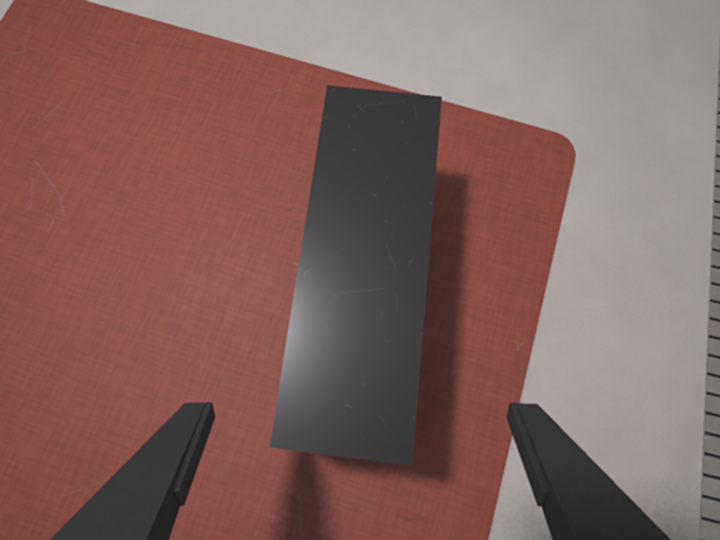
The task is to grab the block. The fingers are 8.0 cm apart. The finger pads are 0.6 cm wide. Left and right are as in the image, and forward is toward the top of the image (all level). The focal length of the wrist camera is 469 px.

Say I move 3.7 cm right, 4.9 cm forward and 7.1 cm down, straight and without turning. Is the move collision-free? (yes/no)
no

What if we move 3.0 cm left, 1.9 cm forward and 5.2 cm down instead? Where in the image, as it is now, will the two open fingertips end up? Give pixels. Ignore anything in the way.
[180, 355] and [385, 355]

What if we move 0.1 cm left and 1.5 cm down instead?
[226, 408] and [490, 408]

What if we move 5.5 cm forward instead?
[229, 219] and [492, 220]

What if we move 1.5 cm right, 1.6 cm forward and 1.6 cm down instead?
[282, 356] and [536, 356]

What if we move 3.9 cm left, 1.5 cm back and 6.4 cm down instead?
[160, 444] and [362, 445]

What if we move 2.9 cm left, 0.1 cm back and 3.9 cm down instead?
[165, 408] and [392, 409]

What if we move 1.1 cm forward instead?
[217, 366] and [504, 366]
